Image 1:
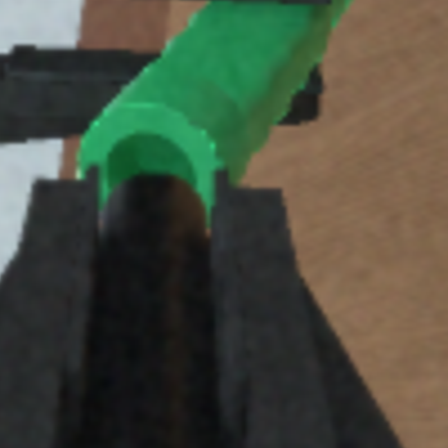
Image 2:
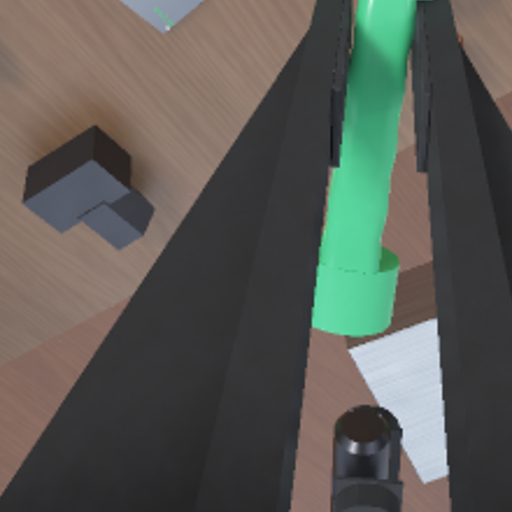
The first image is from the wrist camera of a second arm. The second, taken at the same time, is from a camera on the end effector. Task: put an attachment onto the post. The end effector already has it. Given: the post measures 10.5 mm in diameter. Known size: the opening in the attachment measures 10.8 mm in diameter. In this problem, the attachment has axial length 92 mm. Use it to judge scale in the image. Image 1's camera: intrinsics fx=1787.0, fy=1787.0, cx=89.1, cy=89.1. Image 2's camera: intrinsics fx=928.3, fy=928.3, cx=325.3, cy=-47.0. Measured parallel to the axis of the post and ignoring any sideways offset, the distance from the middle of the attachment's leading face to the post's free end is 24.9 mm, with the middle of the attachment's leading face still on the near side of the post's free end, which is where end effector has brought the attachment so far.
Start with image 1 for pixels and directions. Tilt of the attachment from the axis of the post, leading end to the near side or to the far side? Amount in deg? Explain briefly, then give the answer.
Leading end at x=150, y=176
50 mm back along its center line: x=264, y=28
If it were straight, that would be at x=152, y=53
The difference has a component of 31.3 px to the near side
At about 6.99 px/mm, that's 31.3 / 6.99 = 4.5 mm
Its tail end leans asin(4.5 / 50) = 5° that way, so its leading end points to the far side
=> far side, 5°
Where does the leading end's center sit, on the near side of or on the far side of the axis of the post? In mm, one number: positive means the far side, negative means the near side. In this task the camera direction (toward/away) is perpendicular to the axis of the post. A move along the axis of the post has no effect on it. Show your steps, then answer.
Image 1: leading end at x=150, y=176, post at x=154, y=217
Image 2: leading end at x=340, y=313, post at x=362, y=425
Let g be the gap along the axis, d the offset away from image 1's camera, and s the offset to the right in image 1
s ≈ -0.5 mm
In image 1 it looks 4.6 mm out along the axis: 0.36 g - 0.93 d = 4.6
In image 2 it looks 17.1 mm out along the axis: 0.7 g + 0.01 d + 0.71 s = 17.1
Solving: g = 24.9 mm, d = 4.7 mm
=> 4.7
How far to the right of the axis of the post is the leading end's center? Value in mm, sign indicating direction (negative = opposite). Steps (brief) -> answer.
Leading end at x=150, y=176, post at x=154, y=217
Gap along the axis ≈ 24.9 mm
Pushed straight on, it lands at x=148, y=262
Its miss has a component of 5.2 px left
Scale that way ≈ 10.15 px/mm
Offset = 5.2 / 10.15 = 0.5 mm
=> -0.5
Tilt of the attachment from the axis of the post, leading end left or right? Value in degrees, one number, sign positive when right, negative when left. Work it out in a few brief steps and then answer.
Leading end at x=150, y=176
50 mm back along its center line: x=264, y=28
If it were straight, that would be at x=152, y=53
The difference has a component of 110.8 px right
At about 7.27 px/mm, that's 110.8 / 7.27 = 15.2 mm
Its tail end leans asin(15.2 / 50) = 18° that way, so its leading end points left
=> -18
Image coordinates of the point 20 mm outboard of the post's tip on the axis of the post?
x=155, y=150
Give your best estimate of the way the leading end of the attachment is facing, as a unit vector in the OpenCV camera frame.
[-0.34, 0.36, -0.87]
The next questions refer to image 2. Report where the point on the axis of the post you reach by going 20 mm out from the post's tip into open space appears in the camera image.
x=367, y=337
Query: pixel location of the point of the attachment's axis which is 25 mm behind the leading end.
x=361, y=173
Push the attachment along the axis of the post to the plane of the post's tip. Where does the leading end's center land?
x=336, y=425
